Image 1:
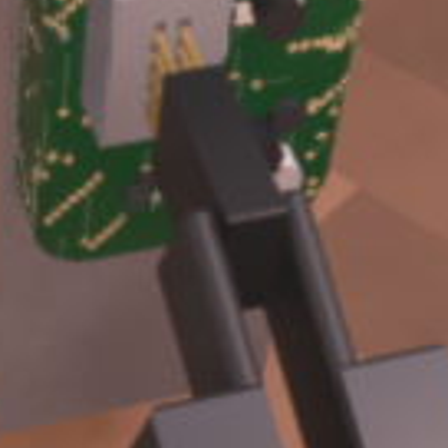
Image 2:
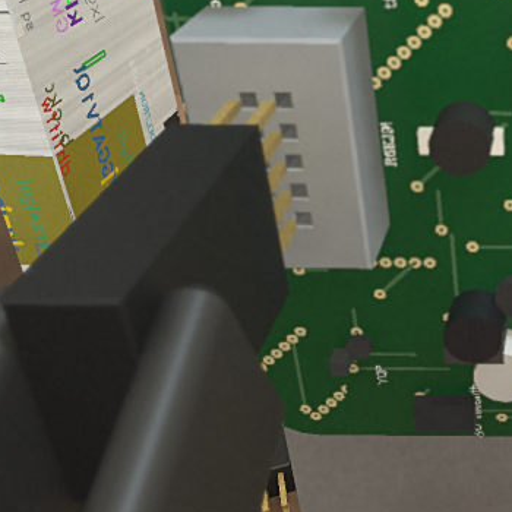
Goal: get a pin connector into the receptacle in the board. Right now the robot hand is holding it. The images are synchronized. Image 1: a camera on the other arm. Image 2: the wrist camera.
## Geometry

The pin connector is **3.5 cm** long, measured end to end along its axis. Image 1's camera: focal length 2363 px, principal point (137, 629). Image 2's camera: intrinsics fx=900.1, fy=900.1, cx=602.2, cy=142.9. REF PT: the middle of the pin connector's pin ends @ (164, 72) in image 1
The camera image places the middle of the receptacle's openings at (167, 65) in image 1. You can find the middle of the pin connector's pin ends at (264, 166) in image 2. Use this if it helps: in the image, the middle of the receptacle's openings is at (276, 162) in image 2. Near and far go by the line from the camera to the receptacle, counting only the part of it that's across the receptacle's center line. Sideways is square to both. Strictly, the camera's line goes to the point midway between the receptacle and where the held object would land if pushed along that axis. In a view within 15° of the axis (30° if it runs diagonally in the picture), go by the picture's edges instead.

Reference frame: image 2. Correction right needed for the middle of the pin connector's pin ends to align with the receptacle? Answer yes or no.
Yes

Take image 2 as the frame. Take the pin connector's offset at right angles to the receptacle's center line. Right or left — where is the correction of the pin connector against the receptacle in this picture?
Right

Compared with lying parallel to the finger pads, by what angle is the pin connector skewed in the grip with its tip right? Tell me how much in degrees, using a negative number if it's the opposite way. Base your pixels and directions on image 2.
0.6
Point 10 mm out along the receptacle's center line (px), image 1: (190, 119)
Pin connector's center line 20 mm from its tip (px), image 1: (212, 180)
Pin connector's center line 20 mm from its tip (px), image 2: (183, 282)
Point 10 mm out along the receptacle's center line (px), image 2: (241, 213)
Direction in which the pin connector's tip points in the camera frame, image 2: [0.00, -0.46, 0.89]
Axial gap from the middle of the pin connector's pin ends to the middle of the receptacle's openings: 1.3 mm
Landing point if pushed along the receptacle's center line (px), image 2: (268, 160)
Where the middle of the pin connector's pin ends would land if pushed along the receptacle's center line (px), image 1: (161, 65)
